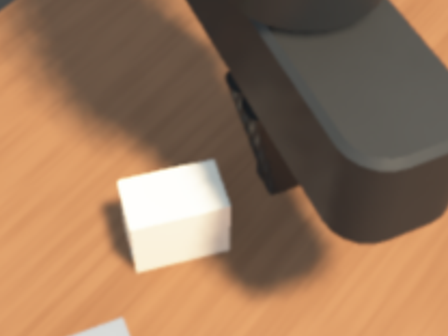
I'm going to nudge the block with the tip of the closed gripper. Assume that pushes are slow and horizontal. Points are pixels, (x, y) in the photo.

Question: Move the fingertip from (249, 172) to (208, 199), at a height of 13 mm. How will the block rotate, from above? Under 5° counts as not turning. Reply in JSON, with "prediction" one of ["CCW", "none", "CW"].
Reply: {"prediction": "none"}
